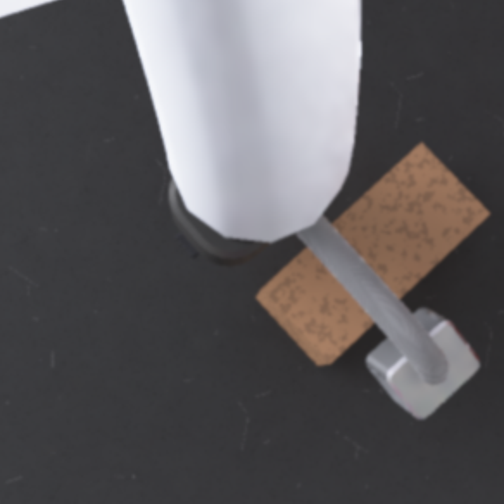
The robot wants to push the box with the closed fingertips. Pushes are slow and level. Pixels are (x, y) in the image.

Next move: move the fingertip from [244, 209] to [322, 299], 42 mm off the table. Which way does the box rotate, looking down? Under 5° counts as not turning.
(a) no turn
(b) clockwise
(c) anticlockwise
c
